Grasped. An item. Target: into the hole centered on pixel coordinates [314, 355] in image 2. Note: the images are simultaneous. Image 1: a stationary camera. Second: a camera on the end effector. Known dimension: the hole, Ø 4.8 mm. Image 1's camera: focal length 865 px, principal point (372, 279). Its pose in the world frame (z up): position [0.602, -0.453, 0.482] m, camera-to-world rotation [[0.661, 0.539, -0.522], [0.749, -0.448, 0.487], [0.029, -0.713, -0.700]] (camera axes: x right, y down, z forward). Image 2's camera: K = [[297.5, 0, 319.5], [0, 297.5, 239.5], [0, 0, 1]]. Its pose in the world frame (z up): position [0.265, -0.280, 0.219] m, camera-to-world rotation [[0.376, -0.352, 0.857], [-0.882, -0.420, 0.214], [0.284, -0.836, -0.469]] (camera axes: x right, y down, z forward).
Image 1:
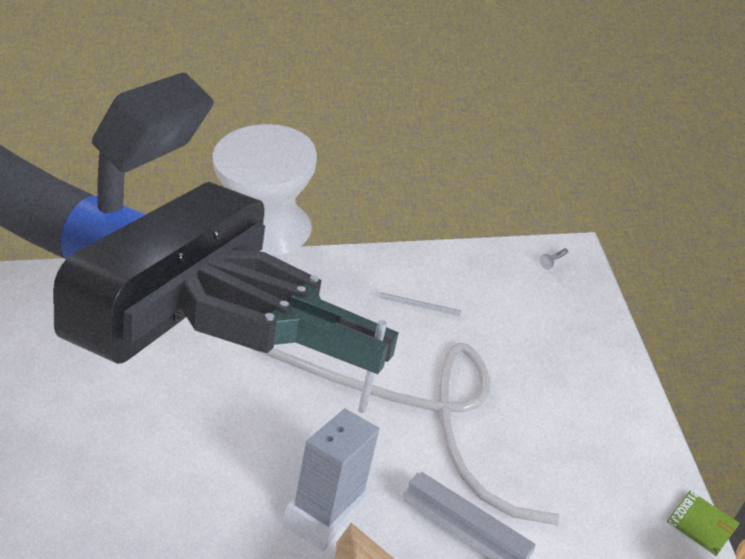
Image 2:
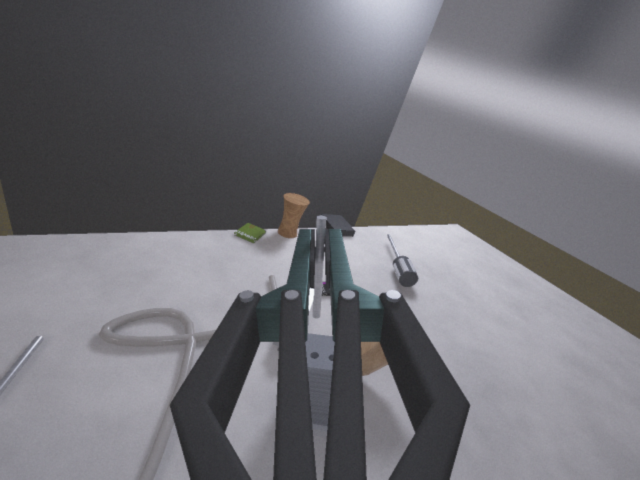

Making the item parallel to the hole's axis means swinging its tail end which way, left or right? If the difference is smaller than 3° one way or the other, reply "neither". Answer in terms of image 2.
neither
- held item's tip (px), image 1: (362, 410)
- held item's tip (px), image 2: (316, 315)
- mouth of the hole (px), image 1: (339, 429)
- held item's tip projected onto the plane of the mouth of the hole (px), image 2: (315, 341)

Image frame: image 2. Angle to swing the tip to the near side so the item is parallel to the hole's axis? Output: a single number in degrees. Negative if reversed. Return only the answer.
-1
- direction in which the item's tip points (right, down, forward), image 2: [-0.05, 0.90, 0.44]

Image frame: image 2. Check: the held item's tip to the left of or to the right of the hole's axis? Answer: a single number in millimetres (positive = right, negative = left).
0.5
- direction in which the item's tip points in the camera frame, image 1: [-0.18, 0.82, 0.54]

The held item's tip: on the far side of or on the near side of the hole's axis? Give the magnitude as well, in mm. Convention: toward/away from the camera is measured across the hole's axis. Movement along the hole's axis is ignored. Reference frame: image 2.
10.4 mm to the far side

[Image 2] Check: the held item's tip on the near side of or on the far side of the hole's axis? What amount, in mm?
10.4 mm to the far side
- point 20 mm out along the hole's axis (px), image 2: (315, 328)
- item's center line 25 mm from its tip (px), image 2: (318, 278)
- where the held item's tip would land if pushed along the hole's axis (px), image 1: (356, 437)
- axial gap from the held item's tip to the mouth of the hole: 19.6 mm
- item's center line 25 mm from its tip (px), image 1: (370, 375)
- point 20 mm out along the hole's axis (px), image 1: (345, 401)

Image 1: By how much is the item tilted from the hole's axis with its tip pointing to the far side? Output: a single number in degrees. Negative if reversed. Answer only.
2

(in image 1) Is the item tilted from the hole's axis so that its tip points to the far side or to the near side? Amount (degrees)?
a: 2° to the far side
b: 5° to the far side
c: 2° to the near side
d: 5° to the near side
a

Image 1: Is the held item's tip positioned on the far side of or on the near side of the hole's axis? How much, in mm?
3.7 mm to the near side
